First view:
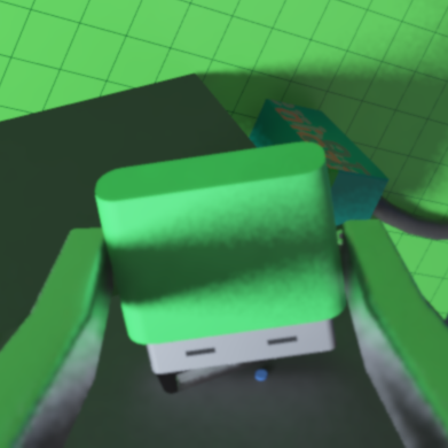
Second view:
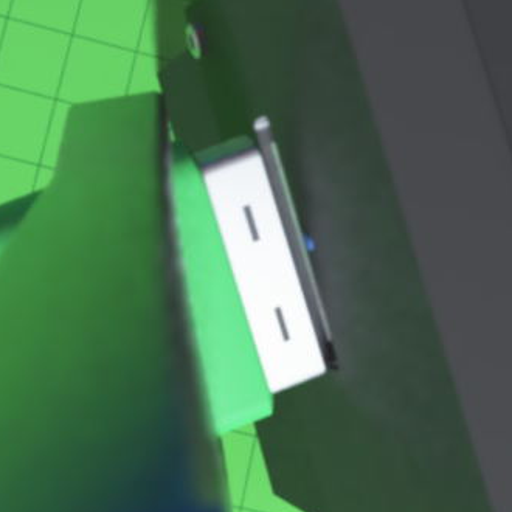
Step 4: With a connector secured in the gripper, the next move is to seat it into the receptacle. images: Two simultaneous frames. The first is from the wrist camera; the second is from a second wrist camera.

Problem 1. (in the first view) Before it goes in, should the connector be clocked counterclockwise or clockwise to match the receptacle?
counterclockwise
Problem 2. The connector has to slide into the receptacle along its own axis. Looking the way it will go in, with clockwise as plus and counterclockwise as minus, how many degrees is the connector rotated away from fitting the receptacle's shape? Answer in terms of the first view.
+21.9°
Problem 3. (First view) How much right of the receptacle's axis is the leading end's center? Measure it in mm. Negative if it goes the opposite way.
0
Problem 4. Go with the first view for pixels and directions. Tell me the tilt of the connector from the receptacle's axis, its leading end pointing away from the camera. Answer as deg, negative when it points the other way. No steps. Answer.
-3.1
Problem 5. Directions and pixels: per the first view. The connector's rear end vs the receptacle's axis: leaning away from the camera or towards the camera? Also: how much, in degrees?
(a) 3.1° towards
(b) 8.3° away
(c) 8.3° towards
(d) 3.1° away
d
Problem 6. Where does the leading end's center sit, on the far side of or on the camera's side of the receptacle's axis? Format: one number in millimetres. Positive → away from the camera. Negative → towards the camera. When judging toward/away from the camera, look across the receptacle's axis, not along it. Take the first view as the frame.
-2
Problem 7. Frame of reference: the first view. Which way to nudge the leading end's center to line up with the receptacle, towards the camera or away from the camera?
Away
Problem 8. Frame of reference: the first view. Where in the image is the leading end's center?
(244, 349)
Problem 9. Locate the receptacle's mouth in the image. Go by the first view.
(246, 351)
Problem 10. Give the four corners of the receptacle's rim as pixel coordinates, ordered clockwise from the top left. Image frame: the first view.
(152, 368), (319, 310), (337, 335), (166, 396)
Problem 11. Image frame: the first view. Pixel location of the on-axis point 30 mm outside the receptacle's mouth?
(238, 212)
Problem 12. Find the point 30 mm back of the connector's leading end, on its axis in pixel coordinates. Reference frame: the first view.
(216, 204)
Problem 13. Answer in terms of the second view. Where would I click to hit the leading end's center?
(286, 253)
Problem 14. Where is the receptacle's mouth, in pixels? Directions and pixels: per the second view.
(295, 242)
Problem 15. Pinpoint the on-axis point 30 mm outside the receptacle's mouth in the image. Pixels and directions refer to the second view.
(67, 310)
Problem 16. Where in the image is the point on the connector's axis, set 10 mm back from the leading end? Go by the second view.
(211, 282)
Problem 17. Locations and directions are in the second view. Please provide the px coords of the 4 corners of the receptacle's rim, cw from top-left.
(253, 121), (266, 115), (340, 371), (324, 367)
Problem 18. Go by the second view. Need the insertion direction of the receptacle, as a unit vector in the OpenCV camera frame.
[0.95, -0.23, 0.23]
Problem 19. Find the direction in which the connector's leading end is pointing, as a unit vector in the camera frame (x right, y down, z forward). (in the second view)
[0.93, -0.32, 0.15]
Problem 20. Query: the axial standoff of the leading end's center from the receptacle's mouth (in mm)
2 mm
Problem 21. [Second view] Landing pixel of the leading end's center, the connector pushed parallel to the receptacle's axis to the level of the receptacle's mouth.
(300, 249)
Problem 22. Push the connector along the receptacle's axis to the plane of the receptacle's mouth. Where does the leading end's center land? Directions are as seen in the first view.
(244, 358)
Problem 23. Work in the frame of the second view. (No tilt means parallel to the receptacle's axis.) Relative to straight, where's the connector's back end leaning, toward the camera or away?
It's leaning away from the camera.
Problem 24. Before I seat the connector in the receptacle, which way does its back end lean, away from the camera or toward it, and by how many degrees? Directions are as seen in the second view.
Away from the camera, by 5.4 degrees.
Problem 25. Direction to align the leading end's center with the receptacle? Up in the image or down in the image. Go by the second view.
Up
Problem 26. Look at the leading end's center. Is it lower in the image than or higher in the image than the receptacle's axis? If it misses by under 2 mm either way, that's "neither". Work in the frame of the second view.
neither
